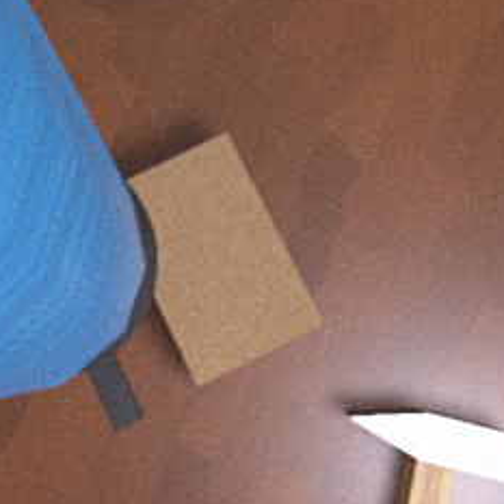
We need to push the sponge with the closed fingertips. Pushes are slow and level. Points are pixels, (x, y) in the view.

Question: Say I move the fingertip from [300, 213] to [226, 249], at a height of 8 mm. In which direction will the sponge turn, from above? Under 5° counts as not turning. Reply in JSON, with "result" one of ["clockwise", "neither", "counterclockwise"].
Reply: {"result": "neither"}
